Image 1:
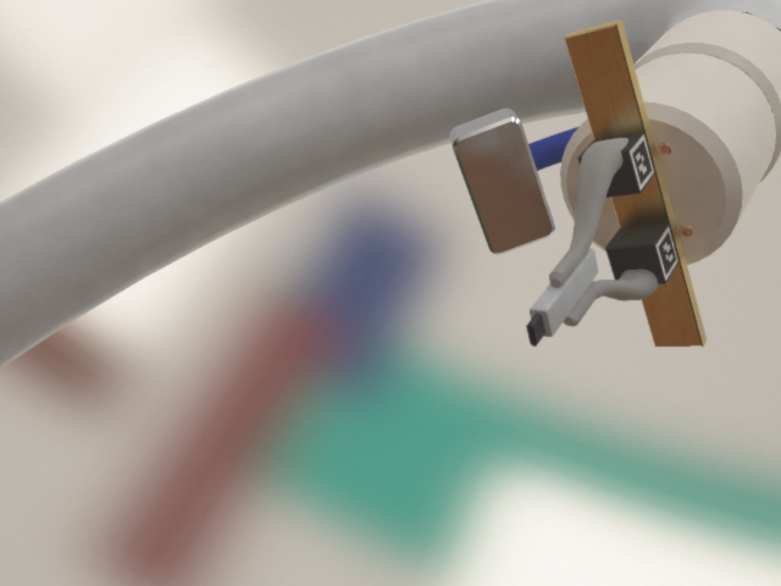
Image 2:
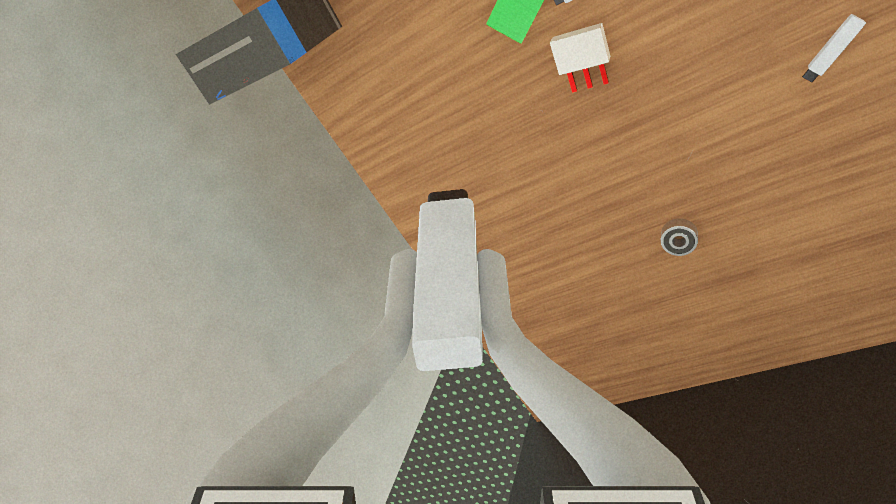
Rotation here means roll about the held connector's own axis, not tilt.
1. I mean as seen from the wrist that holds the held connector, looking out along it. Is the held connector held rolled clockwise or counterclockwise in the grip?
counterclockwise
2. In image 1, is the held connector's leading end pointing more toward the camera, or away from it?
toward
